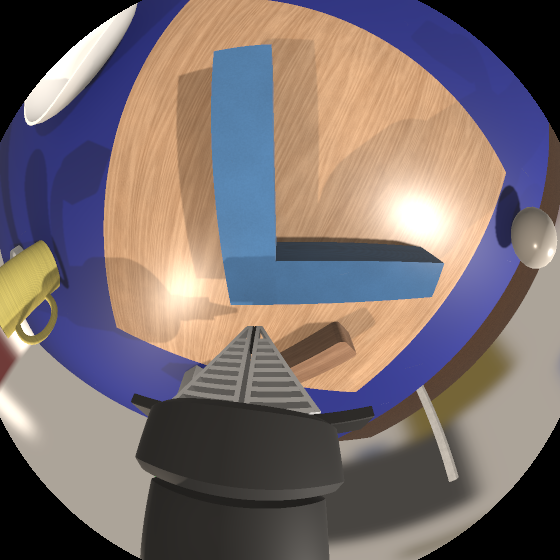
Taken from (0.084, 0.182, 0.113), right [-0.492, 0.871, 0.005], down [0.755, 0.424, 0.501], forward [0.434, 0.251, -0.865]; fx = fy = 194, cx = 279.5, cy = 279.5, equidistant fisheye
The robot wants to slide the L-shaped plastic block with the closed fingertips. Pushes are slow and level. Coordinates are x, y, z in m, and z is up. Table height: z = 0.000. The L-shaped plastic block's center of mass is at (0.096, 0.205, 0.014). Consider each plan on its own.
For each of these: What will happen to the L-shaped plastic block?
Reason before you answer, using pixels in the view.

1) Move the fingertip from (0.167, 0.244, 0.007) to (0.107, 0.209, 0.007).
Center of mass: (307, 219)
Path: (297, 326) to (300, 235)
Looking along the push, its line passes 0.002 m left of the center of mass.
That leaves almost no lever to turn it.
Answer: It slides along with almost no turn.

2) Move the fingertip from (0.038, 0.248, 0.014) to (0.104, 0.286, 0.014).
Center of mass: (307, 219)
Path: (416, 181) to (393, 292)
Looking along the push, its line passes 0.065 m left of the center of mass.
Pushing on the left turns it clockwise.
Answer: It slides, and turns clockwise by about 20° (seen from above).

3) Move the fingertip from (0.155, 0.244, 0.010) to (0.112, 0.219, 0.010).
Center of mass: (307, 219)
Path: (305, 318) to (310, 253)
Looking along the push, its line passes 0.003 m right of the center of mass.
That leaves almost no lever to turn it.
Answer: It slides along with almost no turn.
